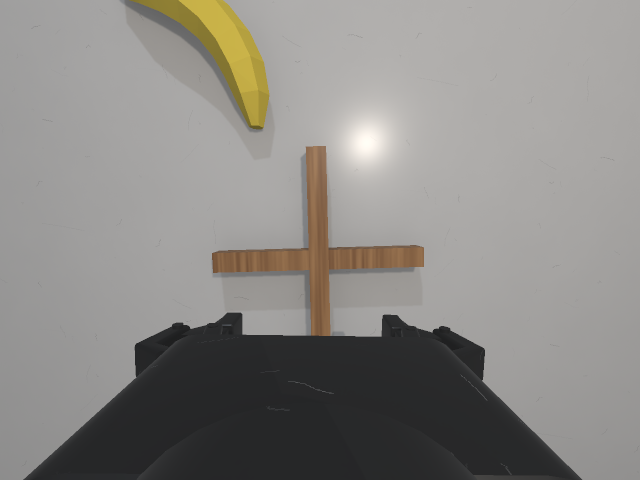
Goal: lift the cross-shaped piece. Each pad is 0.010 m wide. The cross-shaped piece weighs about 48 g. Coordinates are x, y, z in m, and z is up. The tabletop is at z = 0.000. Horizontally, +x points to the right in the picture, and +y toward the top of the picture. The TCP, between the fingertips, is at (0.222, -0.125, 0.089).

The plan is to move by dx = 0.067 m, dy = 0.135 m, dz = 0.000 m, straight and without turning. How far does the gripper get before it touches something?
All the way

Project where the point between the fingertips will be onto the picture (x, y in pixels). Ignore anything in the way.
(453, 49)

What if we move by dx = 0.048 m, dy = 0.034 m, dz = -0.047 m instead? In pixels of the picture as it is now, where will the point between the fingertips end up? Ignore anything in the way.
(385, 249)

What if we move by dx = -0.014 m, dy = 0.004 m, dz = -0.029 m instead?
(289, 301)

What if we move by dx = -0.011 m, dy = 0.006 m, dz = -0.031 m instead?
(295, 297)

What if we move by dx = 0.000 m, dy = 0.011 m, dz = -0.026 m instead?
(312, 290)

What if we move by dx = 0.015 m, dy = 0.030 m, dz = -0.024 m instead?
(337, 260)

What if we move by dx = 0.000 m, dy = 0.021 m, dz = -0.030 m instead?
(312, 273)

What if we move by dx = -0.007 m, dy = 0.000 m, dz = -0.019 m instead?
(300, 313)

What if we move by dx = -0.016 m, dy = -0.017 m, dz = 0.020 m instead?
(276, 381)
